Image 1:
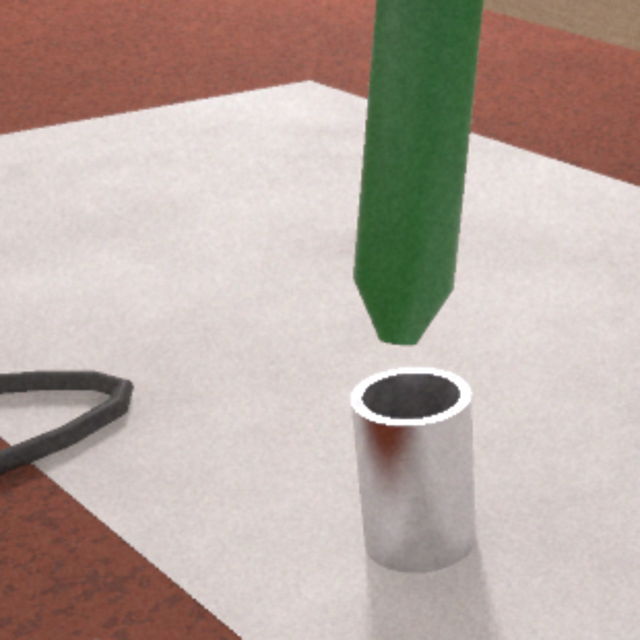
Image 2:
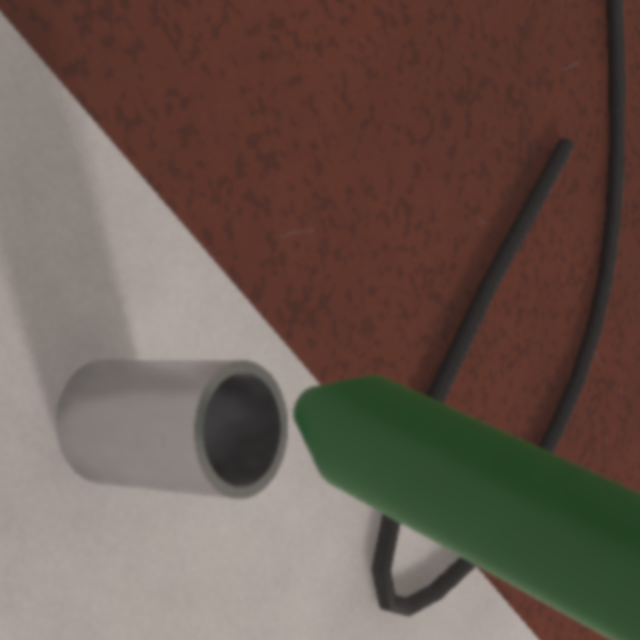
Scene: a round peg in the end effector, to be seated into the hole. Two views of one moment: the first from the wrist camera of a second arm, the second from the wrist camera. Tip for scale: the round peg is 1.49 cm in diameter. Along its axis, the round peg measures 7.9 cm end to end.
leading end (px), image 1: (398, 341)
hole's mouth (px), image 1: (411, 395)
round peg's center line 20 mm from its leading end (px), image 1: (410, 208)
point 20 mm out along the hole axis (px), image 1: (403, 278)
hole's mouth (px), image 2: (243, 430)
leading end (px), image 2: (309, 406)
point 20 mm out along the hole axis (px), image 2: (361, 436)
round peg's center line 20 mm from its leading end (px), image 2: (424, 465)
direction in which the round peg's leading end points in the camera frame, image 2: [-0.68, -0.41, 0.61]
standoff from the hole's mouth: 11 mm
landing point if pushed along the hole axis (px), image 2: (245, 404)
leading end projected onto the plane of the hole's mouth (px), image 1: (402, 405)
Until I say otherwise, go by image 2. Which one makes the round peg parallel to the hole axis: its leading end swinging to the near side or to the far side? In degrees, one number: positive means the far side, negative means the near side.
-3
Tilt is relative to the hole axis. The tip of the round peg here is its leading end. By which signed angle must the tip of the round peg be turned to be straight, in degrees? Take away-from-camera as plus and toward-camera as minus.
-3°
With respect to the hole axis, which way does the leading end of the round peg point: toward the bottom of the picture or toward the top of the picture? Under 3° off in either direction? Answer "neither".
up
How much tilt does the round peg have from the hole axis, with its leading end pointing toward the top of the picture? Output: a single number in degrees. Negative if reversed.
+18
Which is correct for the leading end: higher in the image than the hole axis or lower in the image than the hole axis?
higher
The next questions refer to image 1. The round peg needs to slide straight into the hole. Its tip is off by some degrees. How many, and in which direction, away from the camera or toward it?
16 degrees, toward the camera.
